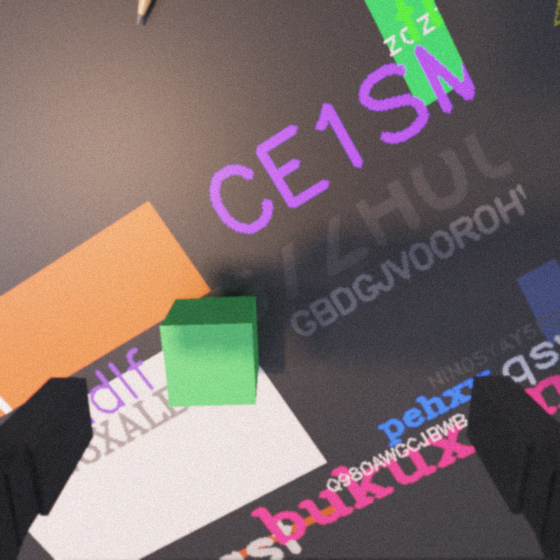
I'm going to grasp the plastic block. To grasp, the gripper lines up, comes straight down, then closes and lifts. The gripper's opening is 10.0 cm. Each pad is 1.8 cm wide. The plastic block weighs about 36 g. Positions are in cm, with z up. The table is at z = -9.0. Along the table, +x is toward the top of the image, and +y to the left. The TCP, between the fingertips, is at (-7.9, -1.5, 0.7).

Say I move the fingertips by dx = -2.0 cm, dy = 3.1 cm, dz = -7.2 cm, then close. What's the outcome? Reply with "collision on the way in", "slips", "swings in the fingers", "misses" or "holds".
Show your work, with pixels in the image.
Open fingertips: (81, 355) and (326, 354)
Their height above the table: 2.6 cm
Way in: clear.
The fingers overlap it by 0.6 cm from their tips.
Width at the pads: 3.5 cm
Once gripped, the pads press on it head-on.
Weight: about 36 g
Center of mass: (213, 349), 0.2 cm horizontally from the middle of where it's gripped
The pads can hold that.
Answer: holds
